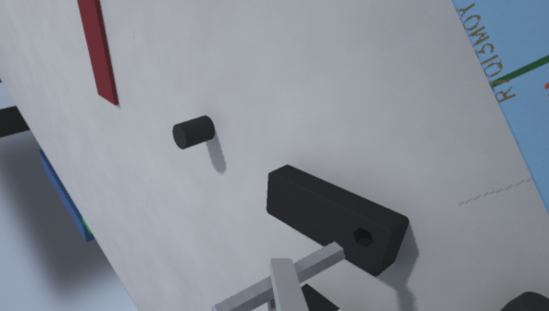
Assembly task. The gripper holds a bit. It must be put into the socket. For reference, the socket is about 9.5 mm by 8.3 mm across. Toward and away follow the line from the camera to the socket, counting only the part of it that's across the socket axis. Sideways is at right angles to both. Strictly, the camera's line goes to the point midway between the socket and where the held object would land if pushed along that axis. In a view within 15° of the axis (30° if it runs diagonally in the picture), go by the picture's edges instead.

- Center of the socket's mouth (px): [363, 237]
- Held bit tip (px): [337, 250]
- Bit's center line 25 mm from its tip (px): [286, 278]
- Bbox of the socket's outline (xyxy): [353, 227, 373, 247]
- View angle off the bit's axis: 56°
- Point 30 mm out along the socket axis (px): [317, 270]
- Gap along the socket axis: 18 mm
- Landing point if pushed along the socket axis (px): [364, 231]
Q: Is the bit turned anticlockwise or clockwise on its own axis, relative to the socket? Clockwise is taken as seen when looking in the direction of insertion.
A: Clockwise
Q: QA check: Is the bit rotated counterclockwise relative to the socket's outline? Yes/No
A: No
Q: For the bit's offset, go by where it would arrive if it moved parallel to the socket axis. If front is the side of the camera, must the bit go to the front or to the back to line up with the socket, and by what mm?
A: To the back, 3 mm.
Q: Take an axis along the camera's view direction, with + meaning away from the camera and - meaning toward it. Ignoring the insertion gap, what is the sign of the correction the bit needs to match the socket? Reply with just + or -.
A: +
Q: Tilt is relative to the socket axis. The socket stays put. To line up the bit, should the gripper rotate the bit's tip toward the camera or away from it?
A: Rotate the tip 9° away from the camera.
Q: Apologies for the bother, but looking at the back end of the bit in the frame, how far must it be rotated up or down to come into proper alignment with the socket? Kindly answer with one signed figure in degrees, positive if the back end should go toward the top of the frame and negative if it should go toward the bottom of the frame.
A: -6°
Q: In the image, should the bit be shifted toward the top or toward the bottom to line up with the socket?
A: Toward the bottom
